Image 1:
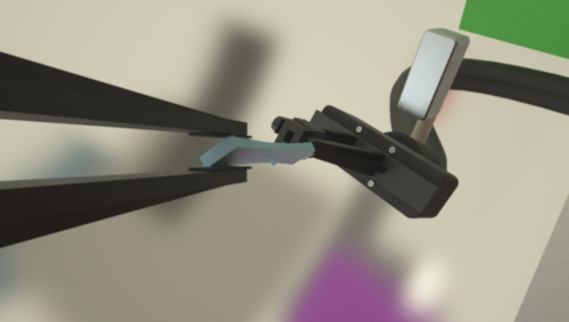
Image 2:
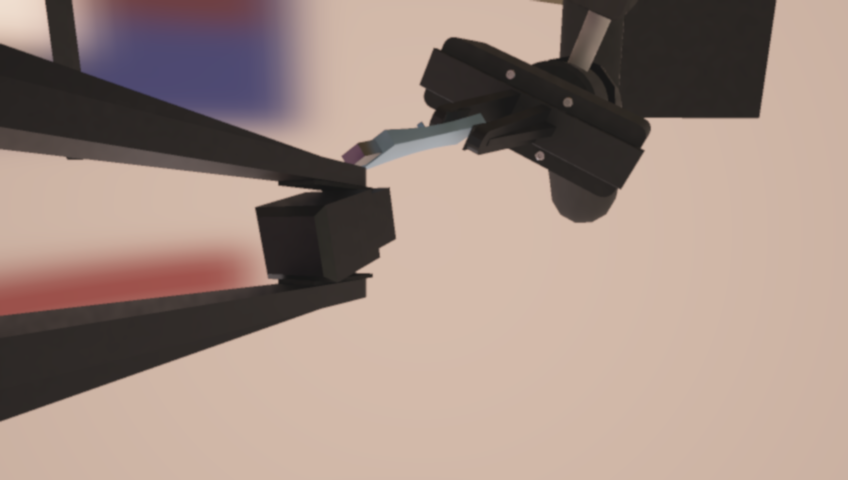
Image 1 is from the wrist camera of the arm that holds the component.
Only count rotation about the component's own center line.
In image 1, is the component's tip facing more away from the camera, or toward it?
Away

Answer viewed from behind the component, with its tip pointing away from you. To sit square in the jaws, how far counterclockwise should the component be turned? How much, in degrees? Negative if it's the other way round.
-31

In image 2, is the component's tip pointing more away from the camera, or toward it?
Toward
